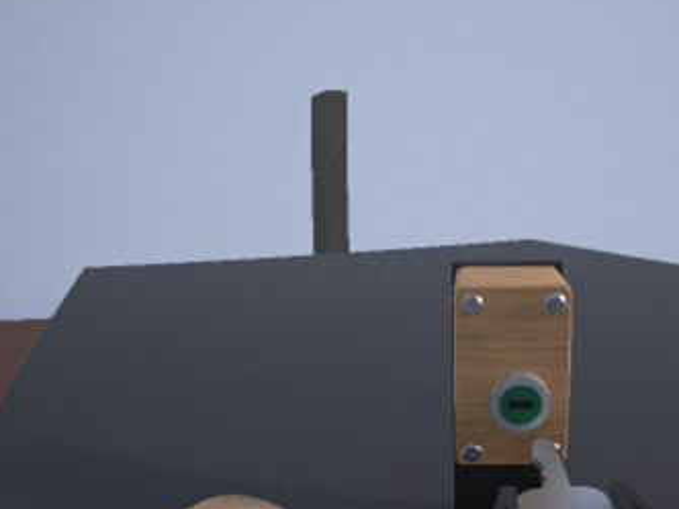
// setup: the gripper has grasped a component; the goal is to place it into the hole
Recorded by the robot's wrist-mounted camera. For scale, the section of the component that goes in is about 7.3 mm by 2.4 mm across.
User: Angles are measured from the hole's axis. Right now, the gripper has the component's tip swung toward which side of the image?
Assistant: Left

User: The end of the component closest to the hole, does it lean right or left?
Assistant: It leans left.

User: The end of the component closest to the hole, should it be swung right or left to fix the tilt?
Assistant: It should be swung right.

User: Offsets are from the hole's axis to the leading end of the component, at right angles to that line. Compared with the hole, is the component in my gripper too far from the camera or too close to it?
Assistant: It's too far from the camera.

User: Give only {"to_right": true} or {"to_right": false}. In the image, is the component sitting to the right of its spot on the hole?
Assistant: {"to_right": true}

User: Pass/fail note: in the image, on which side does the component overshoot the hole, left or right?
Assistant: Right
